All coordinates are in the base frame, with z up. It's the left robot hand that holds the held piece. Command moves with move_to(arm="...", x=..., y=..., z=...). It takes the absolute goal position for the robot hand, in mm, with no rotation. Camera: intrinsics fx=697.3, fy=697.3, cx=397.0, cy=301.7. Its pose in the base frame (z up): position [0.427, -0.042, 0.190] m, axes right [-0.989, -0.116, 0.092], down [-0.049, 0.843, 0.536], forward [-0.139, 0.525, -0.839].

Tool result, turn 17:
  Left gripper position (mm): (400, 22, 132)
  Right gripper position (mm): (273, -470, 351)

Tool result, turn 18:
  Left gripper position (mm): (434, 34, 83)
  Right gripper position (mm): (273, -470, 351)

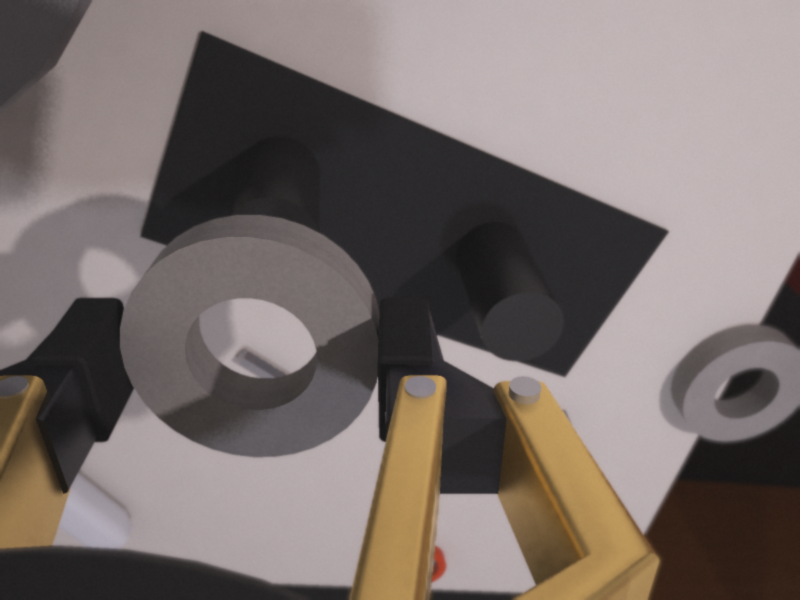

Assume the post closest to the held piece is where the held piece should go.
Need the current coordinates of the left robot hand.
(434, 34, 83)

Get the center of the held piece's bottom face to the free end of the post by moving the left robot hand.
move_to(arm="left", x=434, y=34, z=48)
